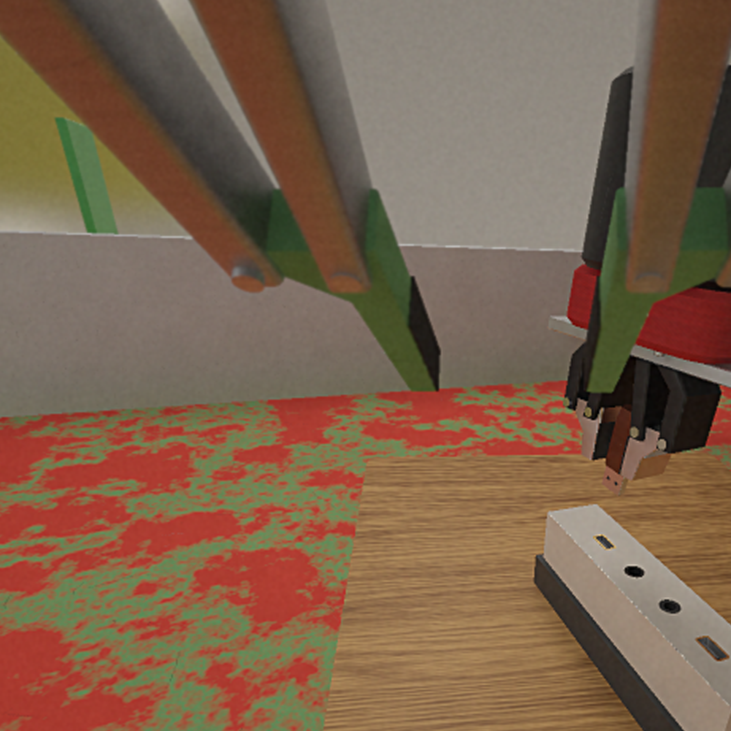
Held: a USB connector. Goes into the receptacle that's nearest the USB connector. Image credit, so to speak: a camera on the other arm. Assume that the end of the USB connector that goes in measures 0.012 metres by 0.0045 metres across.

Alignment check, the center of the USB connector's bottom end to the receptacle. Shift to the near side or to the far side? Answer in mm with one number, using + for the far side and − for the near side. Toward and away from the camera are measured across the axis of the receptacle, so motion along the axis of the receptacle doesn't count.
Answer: 1.6
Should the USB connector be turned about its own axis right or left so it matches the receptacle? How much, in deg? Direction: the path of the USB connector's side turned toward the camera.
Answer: Can't tell exactly from this view: probably between 21 deg left and 9 deg right. I'd look again from closer, or from another side.
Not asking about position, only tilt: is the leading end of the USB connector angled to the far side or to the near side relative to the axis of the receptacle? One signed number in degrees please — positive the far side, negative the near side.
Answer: 8
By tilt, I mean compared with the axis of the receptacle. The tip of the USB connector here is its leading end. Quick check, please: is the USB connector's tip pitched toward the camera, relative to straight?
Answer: No
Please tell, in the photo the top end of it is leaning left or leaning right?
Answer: right
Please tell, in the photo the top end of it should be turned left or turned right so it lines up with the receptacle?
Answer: left
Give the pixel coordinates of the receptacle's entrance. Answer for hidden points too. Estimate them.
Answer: (604, 542)
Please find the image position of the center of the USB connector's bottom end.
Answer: (612, 488)
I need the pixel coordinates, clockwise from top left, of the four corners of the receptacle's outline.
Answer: (594, 536), (602, 535), (615, 547), (606, 549)
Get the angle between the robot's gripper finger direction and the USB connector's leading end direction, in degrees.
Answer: 11 deg
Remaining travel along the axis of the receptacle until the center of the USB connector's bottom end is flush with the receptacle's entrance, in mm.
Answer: 32.1 mm
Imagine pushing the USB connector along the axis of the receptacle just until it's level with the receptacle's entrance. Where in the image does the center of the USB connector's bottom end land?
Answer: (604, 543)
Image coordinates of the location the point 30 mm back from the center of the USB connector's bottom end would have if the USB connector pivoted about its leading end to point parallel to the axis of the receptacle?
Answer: (621, 432)
